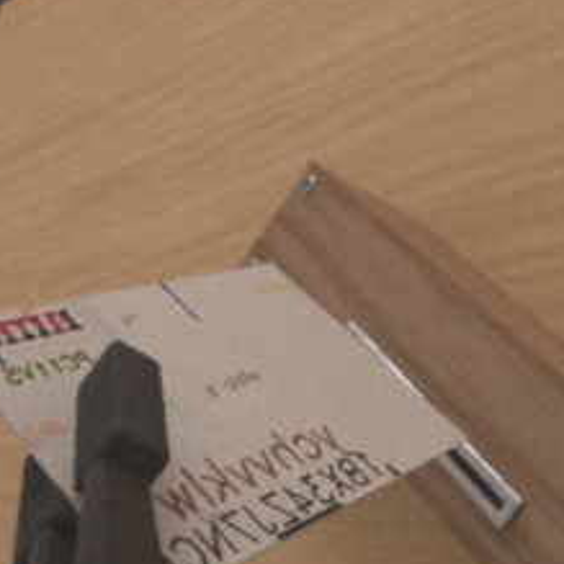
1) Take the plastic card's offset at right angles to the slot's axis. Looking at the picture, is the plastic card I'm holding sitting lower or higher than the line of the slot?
higher

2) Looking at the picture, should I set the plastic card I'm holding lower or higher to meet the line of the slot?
lower

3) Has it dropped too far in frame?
No

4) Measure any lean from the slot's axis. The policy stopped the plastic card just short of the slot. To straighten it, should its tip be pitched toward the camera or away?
Its tip should be pitched toward the camera.

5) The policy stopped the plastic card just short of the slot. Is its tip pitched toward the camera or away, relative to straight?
Its tip is pitched away from the camera.

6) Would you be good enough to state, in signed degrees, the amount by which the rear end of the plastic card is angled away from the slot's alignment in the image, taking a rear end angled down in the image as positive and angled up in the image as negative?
+21.3°

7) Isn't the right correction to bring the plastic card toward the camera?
Yes

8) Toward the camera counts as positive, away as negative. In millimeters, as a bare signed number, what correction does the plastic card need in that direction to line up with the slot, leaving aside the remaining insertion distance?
2.0

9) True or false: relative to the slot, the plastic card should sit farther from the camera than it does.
False

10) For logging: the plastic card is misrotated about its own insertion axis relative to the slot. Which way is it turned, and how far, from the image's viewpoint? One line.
clockwise 3.4 degrees
